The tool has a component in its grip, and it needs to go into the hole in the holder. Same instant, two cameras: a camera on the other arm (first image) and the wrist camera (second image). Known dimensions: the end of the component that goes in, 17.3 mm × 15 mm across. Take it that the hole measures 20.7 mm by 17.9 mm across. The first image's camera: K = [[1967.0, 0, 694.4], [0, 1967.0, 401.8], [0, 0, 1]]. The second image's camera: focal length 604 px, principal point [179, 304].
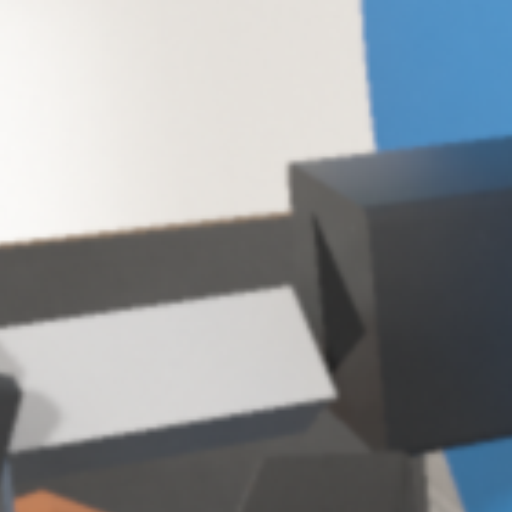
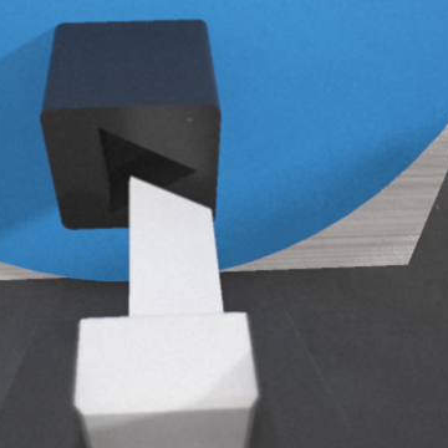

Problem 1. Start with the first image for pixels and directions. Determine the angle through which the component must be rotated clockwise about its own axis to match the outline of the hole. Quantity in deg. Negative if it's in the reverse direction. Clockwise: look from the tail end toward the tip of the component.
0.0
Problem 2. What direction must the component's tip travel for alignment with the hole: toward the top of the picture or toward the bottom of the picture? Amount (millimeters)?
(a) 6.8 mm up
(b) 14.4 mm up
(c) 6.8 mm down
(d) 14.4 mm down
a
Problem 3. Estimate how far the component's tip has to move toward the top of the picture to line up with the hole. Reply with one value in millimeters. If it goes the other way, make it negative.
6.8
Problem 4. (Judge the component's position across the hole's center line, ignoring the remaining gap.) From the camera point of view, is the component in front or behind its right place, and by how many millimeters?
In front, 2.5 mm
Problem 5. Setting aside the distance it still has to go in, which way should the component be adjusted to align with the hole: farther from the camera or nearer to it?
Farther
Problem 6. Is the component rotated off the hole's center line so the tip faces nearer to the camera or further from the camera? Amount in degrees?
0.0°
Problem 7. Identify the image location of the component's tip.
[310, 372]
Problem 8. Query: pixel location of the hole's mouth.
[334, 306]
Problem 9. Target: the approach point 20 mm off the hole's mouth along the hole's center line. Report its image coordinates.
[156, 334]
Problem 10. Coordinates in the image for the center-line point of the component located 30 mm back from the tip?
[30, 418]
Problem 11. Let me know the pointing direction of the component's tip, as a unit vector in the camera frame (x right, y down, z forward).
[0.90, -0.17, 0.41]
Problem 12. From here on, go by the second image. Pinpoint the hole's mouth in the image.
[135, 172]
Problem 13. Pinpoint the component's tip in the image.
[159, 211]
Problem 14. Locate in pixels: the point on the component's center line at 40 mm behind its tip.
[166, 390]
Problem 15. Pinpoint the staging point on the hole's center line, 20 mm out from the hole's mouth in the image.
[135, 248]
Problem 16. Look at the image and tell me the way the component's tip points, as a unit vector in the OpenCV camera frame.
[-0.05, -0.77, 0.63]
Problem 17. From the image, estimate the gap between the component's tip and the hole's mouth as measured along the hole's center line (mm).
4.6 mm
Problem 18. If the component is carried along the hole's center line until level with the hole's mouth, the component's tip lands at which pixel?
[158, 195]
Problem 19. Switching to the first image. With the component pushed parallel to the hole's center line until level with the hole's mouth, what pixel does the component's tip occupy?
[350, 365]
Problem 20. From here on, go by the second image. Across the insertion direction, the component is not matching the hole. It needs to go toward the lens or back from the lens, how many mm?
Toward the lens, 5.7 mm.
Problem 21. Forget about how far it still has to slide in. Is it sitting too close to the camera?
No
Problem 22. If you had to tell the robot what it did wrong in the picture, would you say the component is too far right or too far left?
I'd say it's too far right.
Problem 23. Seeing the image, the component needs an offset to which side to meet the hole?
The left
